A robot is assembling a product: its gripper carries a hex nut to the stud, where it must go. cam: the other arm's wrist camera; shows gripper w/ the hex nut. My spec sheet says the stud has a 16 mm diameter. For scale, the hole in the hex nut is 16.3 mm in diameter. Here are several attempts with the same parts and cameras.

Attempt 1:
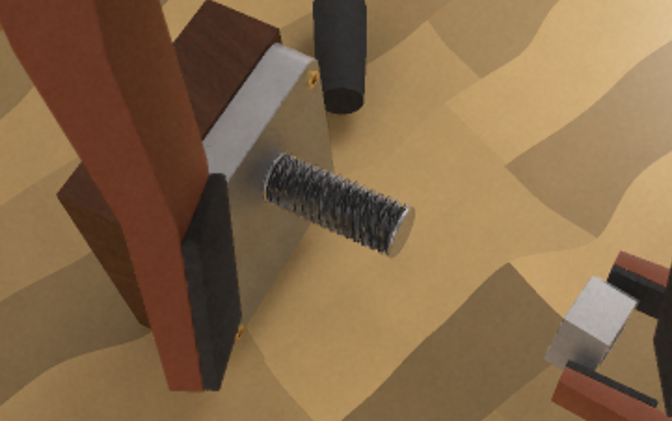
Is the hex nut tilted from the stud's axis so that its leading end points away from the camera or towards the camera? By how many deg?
Away, 3°

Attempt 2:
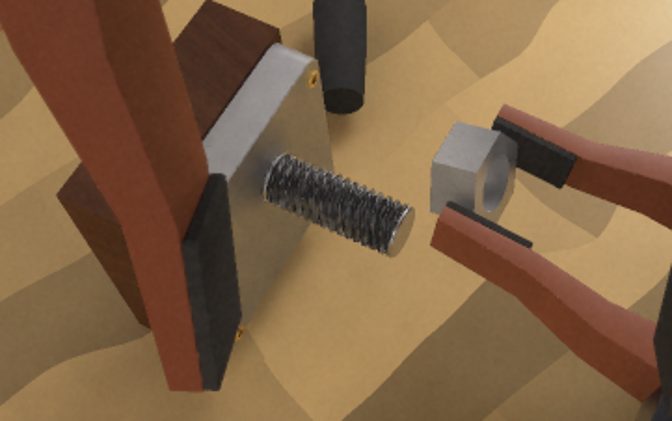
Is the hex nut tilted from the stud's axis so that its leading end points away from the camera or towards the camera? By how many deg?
Away, 13°

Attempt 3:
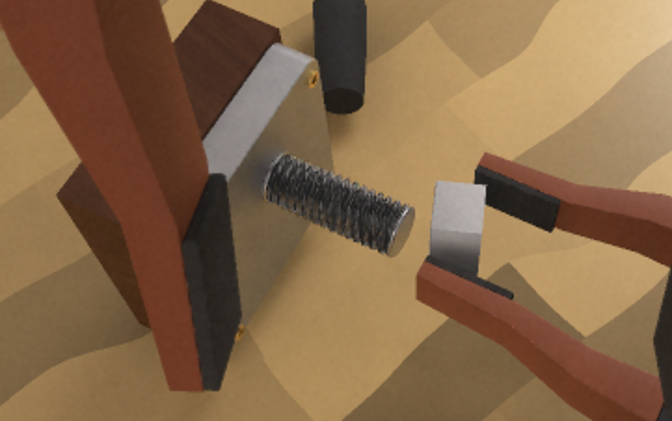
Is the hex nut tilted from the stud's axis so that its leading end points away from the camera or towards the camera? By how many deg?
Towards, 10°

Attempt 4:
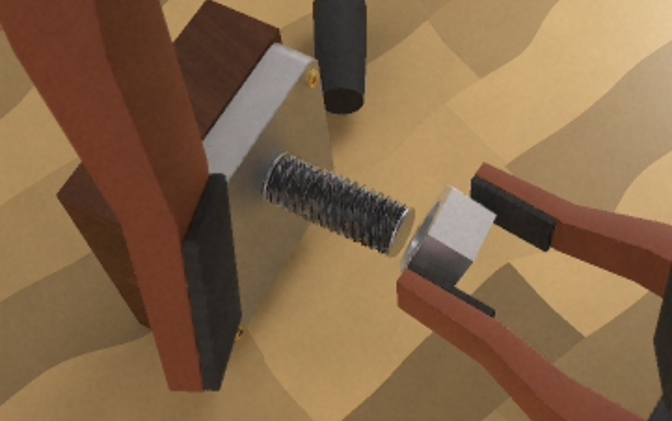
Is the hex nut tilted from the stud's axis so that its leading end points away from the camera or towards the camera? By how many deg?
Towards, 19°

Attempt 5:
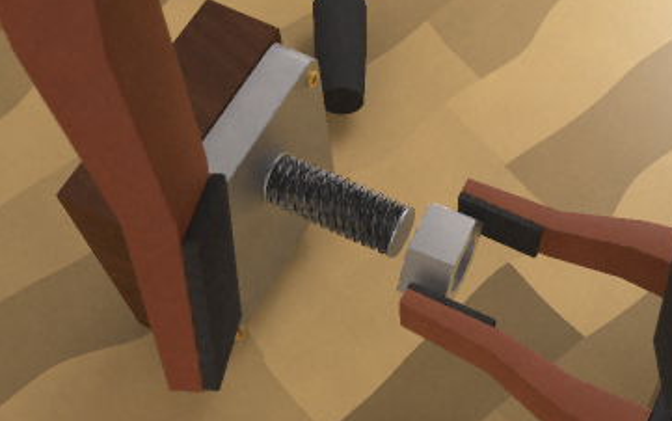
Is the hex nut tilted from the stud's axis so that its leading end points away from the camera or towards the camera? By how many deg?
Towards, 1°

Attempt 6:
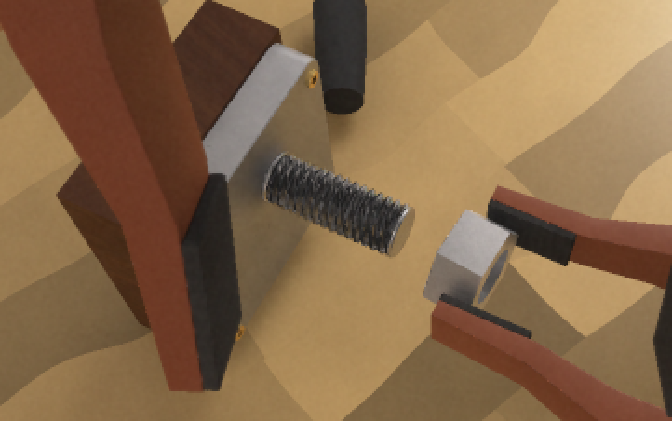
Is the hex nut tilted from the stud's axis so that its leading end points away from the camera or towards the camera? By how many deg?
Away, 2°

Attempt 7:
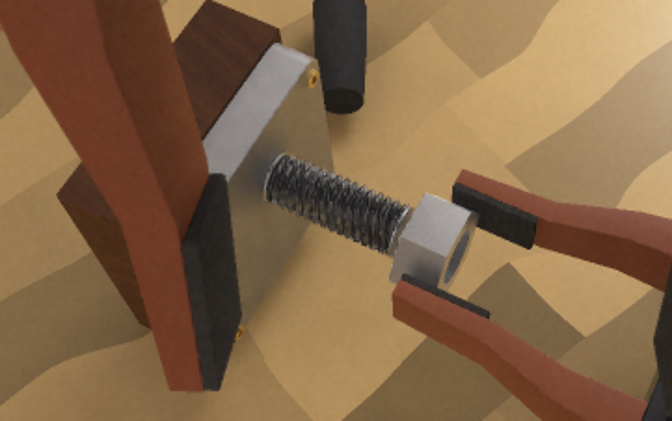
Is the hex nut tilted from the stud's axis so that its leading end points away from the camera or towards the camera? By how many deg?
0°

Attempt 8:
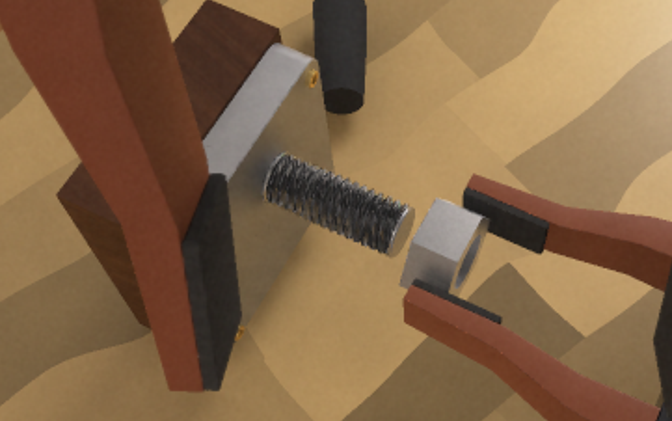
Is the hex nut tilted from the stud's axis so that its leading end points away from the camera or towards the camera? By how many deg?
0°
